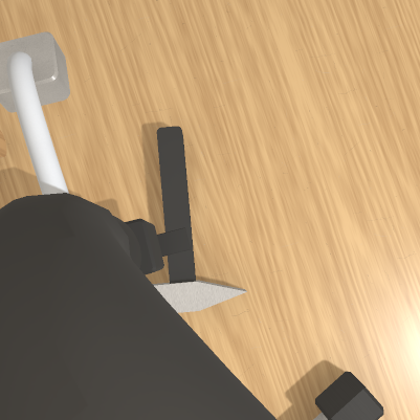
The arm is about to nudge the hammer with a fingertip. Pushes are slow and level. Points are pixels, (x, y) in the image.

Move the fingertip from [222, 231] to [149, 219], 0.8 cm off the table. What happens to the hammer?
It slides, and turns counterclockwise by about 35° (seen from above).
